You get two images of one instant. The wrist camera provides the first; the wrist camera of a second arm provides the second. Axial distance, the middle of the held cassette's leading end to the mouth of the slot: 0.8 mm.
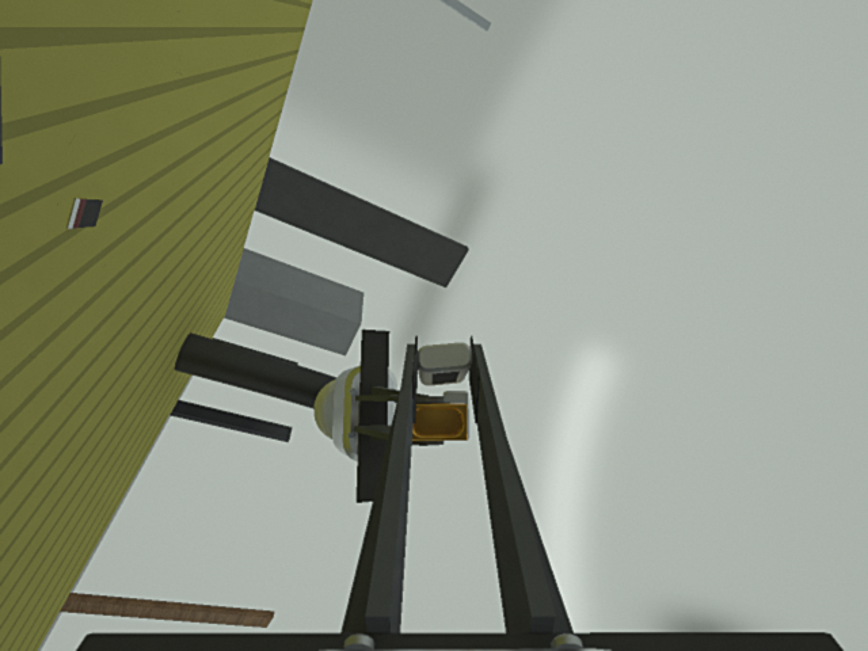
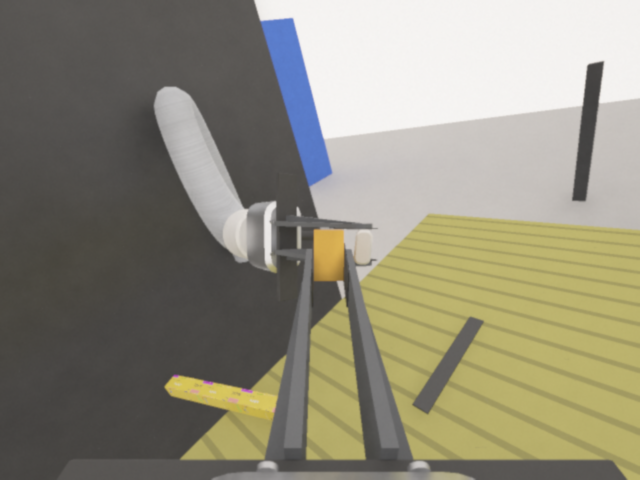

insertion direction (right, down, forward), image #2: [0.00, 0.07, -1.00]
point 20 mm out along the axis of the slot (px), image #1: [438, 425]
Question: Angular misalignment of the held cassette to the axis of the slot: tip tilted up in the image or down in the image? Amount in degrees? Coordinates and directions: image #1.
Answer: down, 7 degrees
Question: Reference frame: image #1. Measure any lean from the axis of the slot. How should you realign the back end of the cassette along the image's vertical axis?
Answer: Tilt it down
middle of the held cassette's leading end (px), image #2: [363, 247]
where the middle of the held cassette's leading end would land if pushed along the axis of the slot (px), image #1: [442, 373]
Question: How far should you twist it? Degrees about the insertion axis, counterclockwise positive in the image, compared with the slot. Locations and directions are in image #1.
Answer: -6
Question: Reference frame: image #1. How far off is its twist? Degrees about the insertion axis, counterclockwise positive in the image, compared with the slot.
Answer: +6
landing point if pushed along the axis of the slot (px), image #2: [363, 247]
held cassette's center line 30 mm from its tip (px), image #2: [362, 244]
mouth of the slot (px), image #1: [437, 422]
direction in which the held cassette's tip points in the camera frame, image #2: [-0.13, 0.07, -0.99]
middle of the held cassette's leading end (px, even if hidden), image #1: [442, 373]
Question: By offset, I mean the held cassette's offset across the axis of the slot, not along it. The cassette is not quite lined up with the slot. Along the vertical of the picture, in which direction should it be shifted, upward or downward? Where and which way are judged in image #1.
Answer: Downward
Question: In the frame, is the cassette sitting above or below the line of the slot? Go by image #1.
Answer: Above
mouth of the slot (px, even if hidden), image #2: [327, 251]
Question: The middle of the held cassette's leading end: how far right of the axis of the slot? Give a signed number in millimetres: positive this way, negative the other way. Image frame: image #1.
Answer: +2.4
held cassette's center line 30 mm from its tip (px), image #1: [444, 361]
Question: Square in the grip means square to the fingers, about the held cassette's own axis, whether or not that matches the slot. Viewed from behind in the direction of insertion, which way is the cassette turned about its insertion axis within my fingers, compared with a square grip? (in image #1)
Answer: Anticlockwise
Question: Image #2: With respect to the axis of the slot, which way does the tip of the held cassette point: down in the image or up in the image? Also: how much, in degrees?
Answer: 0 degrees
